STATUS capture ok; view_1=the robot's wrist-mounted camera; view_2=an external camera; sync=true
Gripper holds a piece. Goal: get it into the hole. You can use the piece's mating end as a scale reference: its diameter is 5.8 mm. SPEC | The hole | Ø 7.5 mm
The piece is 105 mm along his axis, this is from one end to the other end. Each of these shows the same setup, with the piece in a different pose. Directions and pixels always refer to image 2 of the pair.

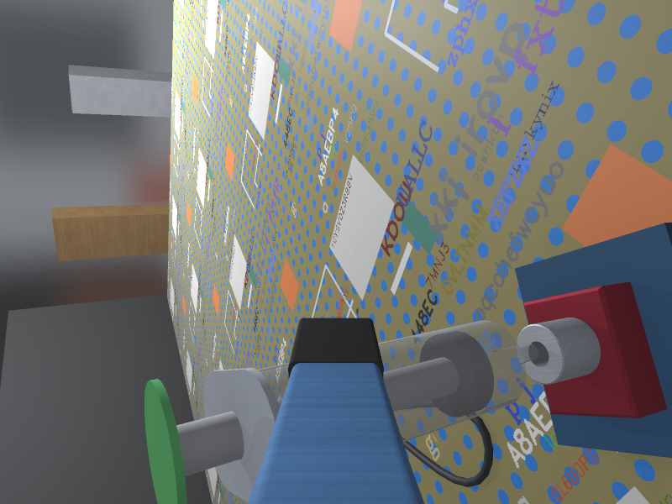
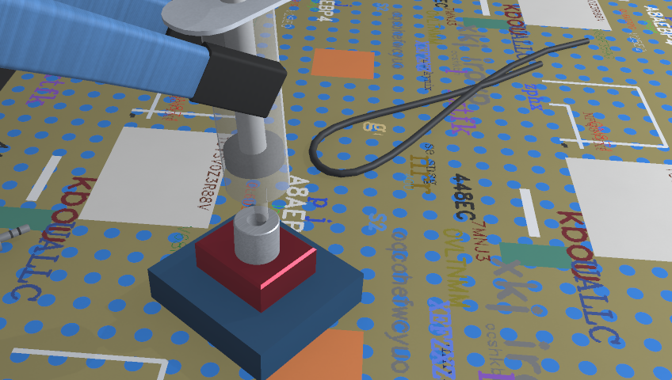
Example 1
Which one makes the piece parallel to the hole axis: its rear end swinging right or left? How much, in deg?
5° right

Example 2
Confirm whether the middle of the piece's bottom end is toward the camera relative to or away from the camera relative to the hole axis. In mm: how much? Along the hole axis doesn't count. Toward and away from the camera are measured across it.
1 mm away

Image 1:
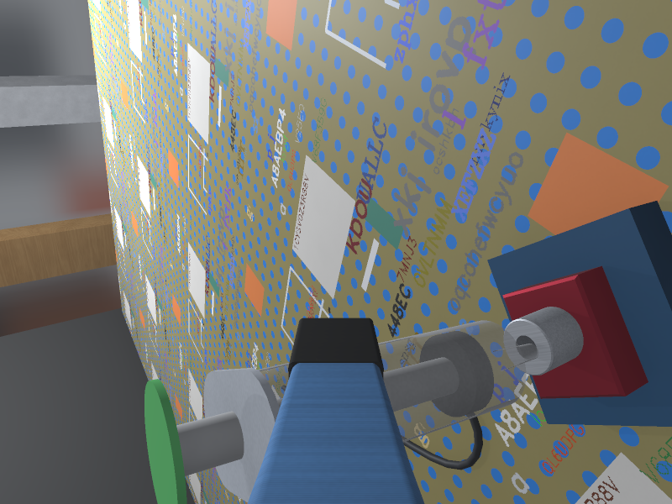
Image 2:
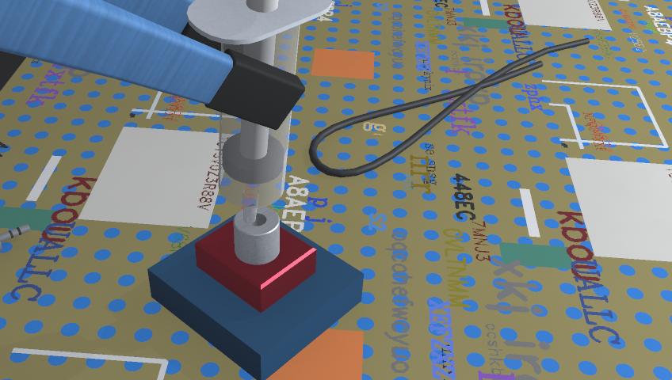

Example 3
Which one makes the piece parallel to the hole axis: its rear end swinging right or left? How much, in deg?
4° left

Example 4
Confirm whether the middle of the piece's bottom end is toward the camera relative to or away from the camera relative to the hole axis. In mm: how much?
1 mm toward

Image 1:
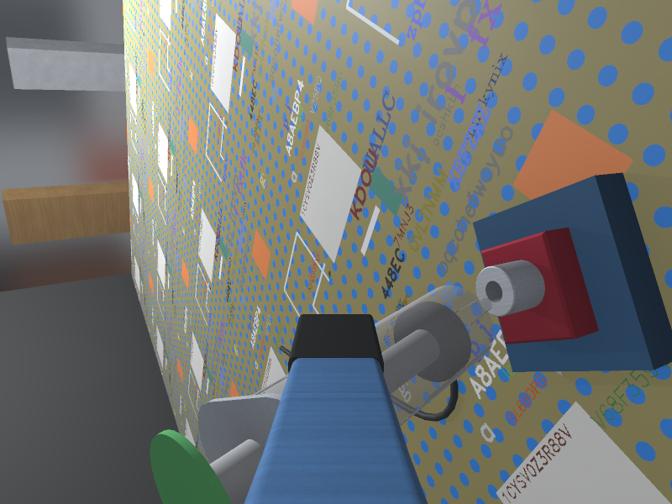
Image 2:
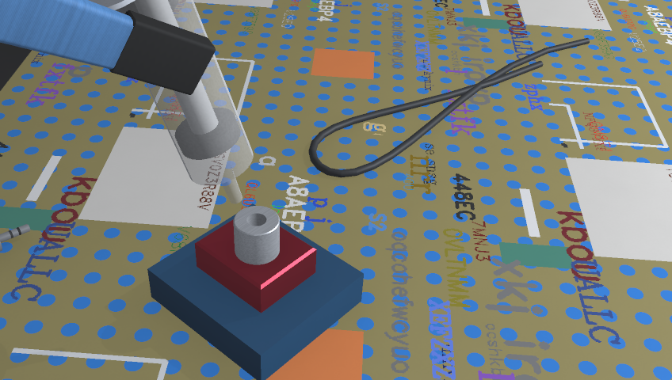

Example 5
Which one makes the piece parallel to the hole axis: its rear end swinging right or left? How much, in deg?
17° right

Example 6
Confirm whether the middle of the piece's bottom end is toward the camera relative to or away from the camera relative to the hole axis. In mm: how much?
3 mm toward

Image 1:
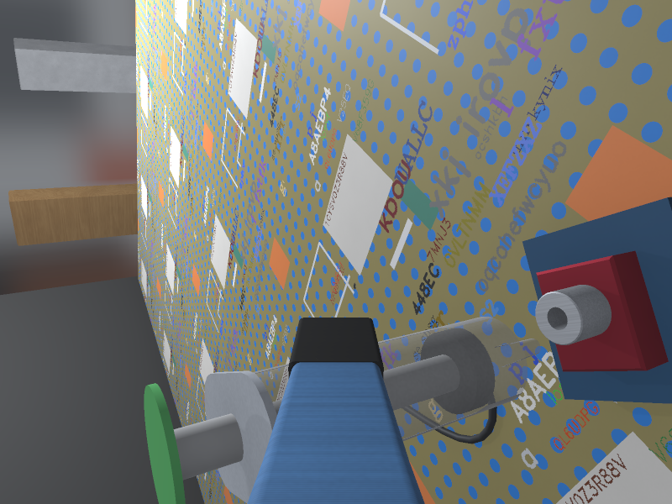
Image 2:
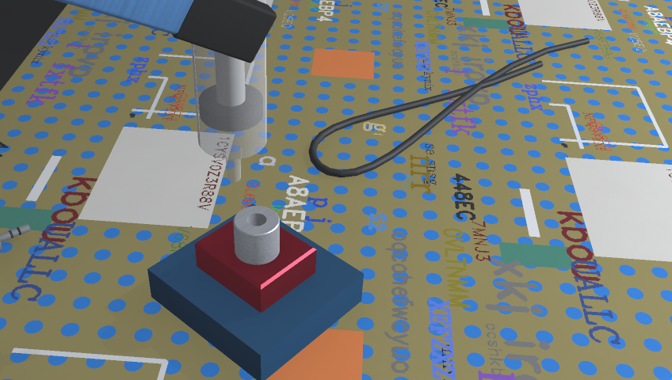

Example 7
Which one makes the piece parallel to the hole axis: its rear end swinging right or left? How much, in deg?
0°

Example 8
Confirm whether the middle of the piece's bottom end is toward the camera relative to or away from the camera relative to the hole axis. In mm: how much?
0 mm
